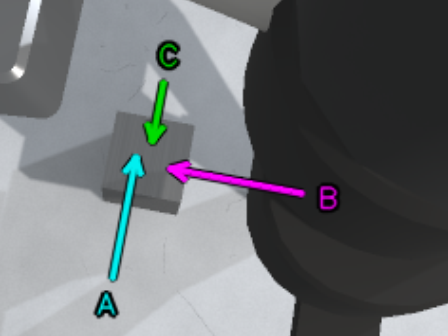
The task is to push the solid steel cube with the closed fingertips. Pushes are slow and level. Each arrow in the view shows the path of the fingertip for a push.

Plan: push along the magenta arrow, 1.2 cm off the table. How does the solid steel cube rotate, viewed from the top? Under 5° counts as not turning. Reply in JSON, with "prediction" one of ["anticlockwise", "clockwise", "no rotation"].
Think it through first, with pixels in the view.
The push goes from [301, 193] to [171, 168].
In the view, it goes mostly left.
The center of mass is at [147, 164].
The push's line passes through the center of mass.
Pushing left, through the center of mass, slides it with almost no turn.
Answer: {"prediction": "no rotation"}
